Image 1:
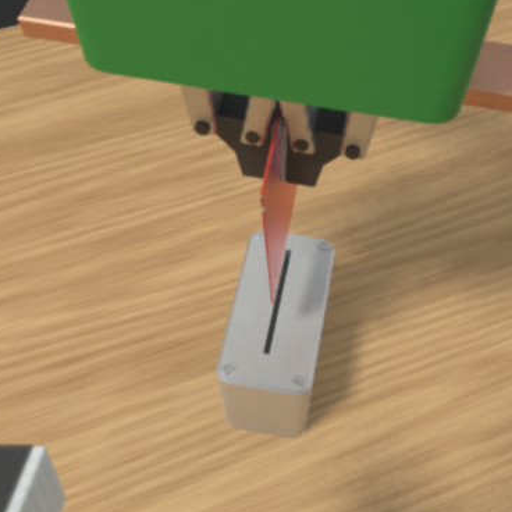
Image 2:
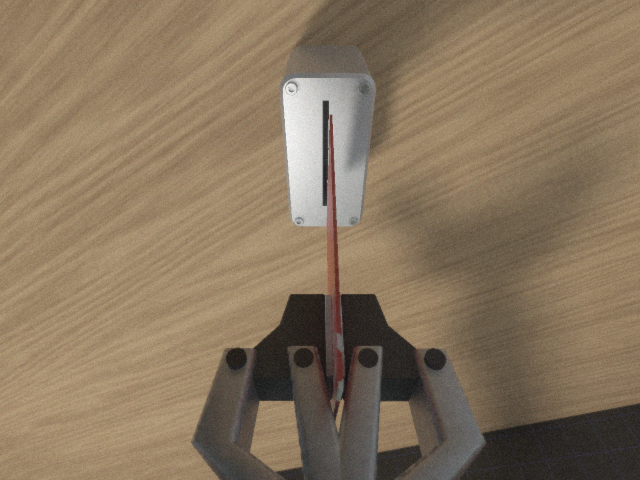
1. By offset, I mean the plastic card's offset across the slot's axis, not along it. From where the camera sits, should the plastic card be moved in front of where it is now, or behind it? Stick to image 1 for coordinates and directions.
in front
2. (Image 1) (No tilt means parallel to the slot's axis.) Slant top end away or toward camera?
away
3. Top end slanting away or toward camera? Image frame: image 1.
toward
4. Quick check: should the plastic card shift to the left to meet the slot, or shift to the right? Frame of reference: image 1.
It should shift to the left.
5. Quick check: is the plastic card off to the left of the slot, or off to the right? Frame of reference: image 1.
It's off to the right.
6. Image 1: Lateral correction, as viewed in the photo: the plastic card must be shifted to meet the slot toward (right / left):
Left
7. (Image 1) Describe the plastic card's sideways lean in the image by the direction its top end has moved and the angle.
Left, 2°
